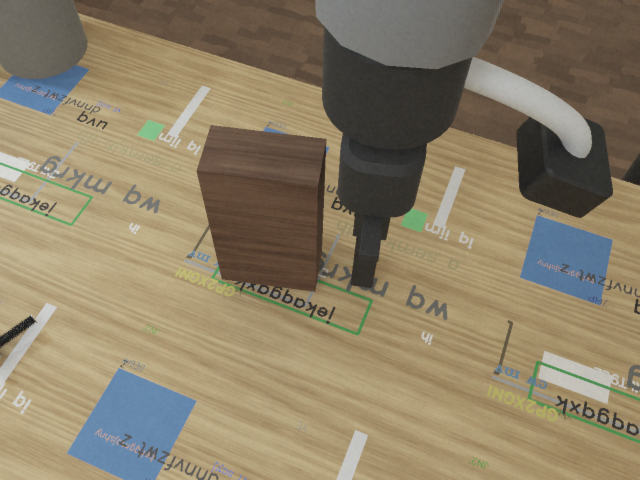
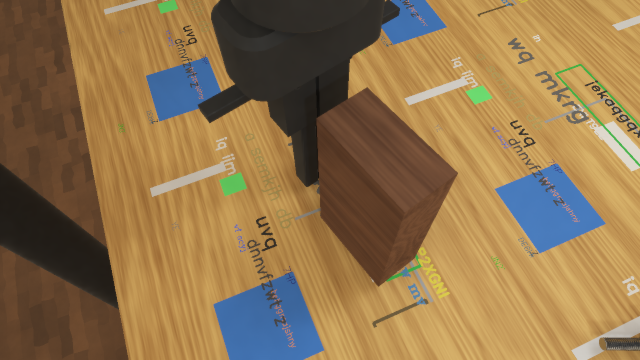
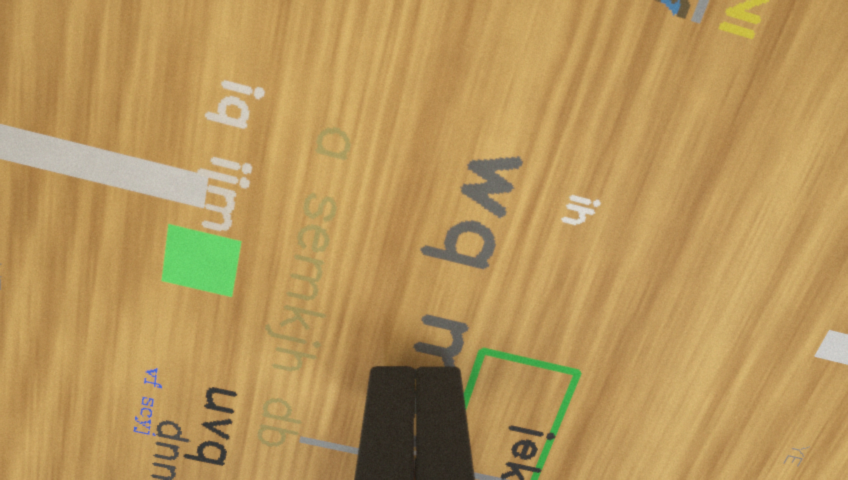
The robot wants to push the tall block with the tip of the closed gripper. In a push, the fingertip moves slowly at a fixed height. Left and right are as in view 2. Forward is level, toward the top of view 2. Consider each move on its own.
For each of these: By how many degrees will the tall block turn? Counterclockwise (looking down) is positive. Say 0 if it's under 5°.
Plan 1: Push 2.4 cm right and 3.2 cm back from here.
0
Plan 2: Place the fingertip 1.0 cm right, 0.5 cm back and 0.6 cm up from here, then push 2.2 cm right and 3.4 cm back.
0
